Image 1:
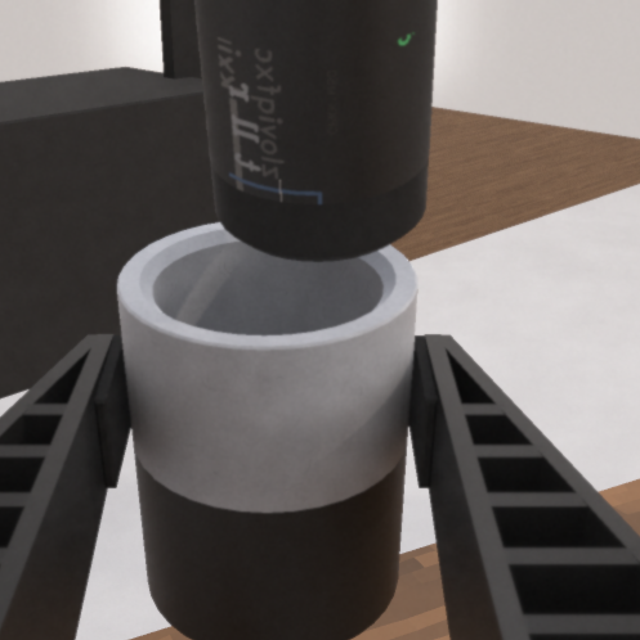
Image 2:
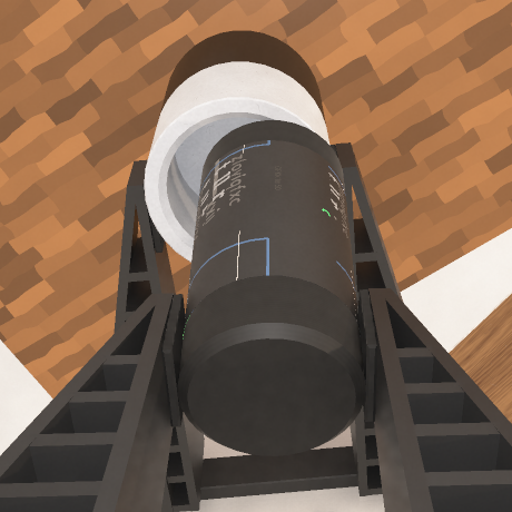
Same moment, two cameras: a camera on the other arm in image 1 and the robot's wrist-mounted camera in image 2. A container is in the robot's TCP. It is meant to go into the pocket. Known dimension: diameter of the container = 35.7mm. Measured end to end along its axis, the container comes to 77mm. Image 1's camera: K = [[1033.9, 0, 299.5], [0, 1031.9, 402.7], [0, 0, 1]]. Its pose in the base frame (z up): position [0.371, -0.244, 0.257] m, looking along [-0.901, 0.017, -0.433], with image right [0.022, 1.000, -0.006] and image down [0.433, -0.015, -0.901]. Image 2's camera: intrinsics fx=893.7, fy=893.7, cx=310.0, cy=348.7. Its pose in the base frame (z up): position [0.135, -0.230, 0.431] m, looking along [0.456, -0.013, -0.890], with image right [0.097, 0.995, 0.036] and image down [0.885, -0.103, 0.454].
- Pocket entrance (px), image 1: (268, 274)
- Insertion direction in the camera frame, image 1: [0.00, 0.85, 0.53]
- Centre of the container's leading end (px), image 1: (320, 210)
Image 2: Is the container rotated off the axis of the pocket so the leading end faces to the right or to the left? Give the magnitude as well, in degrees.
Right, 1 deg
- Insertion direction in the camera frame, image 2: [-0.05, -0.55, 0.83]
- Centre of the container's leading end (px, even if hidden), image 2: (272, 180)
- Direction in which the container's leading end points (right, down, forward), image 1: [0.03, 0.75, 0.66]
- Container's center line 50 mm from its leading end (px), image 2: (272, 307)
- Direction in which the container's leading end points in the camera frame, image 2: [-0.03, -0.68, 0.74]
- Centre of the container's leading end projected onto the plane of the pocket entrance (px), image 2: (272, 166)
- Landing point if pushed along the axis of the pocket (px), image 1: (320, 259)
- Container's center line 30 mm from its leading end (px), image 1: (317, 36)
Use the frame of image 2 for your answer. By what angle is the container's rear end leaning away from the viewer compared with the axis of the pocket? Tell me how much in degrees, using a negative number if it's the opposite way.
9
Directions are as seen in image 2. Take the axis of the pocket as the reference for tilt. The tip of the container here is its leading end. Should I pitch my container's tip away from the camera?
Yes.
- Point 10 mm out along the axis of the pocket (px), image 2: (240, 208)
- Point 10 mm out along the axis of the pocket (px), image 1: (267, 219)
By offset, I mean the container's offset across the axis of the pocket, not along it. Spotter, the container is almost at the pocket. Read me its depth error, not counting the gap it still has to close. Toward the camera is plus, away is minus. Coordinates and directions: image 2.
+7.3 mm
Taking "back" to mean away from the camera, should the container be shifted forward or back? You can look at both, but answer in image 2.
back
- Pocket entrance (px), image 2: (240, 192)
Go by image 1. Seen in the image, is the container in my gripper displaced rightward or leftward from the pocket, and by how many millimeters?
Rightward, 9.0 mm
